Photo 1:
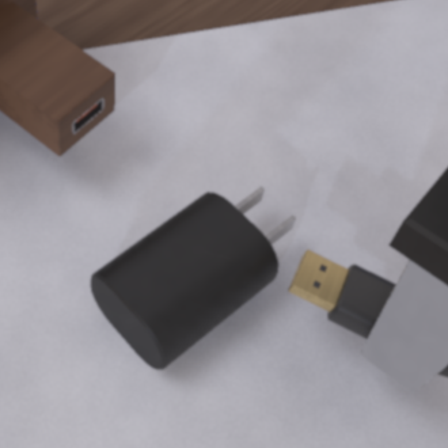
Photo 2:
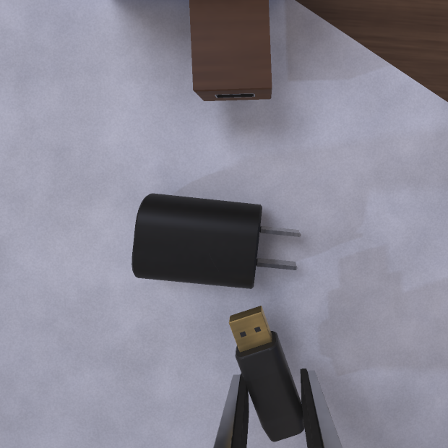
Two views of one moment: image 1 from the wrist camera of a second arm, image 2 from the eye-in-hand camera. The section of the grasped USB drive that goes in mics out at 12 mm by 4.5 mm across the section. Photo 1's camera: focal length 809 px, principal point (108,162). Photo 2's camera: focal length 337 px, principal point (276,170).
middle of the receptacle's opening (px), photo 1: (88,116)
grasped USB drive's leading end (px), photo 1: (297,269)
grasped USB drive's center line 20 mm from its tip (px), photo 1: (368,304)
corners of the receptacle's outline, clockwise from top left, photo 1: (73,122), (102,98), (102,109), (73,133)
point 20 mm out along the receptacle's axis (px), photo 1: (138,152)
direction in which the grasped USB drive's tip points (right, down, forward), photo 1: [-0.89, -0.44, 0.15]
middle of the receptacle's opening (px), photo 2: (235,95)
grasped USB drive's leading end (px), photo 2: (245,313)
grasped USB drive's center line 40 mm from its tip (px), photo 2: (280,409)
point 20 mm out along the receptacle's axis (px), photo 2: (237,154)
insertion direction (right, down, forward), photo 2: [-0.04, -1.00, -0.02]
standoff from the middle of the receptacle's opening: 76 mm
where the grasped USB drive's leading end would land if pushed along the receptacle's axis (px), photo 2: (236,96)
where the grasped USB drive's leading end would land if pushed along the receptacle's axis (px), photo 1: (89,117)

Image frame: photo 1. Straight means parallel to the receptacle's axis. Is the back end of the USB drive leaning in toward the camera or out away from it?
away

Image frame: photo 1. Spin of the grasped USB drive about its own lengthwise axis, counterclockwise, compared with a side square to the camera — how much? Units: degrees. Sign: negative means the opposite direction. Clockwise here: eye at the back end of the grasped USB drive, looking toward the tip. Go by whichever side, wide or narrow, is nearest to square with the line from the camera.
-30

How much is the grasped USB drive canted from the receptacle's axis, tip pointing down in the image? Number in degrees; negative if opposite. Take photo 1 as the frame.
10

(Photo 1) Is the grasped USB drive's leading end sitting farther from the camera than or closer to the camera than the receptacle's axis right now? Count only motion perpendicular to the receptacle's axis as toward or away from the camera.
farther

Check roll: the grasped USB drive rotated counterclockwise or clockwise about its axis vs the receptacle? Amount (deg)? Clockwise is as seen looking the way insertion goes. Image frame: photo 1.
0 degrees

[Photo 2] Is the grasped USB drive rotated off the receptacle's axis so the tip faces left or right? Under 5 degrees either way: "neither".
left
